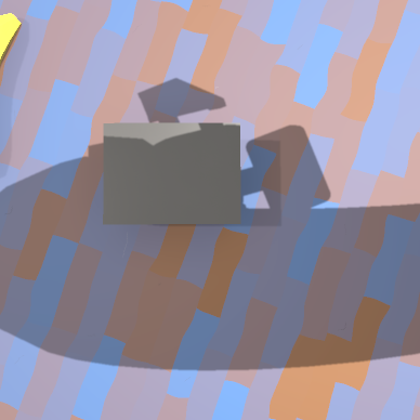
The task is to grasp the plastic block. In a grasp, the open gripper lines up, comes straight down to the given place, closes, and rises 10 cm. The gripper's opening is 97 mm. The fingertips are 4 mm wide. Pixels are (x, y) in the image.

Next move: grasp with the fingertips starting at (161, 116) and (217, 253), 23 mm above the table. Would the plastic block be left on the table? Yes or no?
No
